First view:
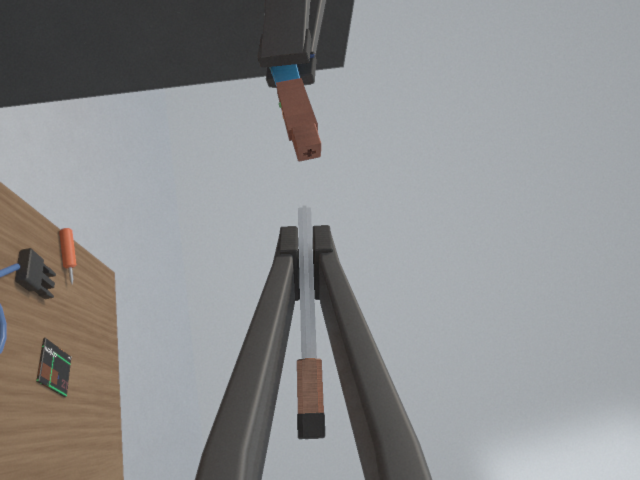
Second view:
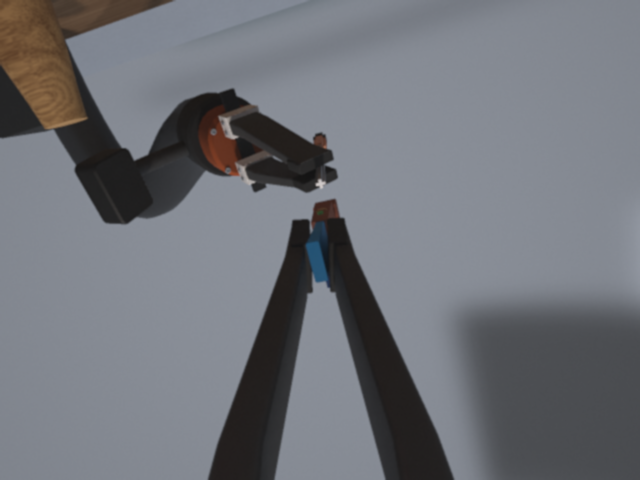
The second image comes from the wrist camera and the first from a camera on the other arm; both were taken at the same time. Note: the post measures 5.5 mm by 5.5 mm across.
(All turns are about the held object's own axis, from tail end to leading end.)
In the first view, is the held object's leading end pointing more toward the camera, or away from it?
toward

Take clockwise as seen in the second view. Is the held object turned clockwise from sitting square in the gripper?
no

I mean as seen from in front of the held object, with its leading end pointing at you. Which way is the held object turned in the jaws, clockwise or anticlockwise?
clockwise

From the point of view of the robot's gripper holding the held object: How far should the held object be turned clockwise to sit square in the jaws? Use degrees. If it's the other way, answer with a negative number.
11
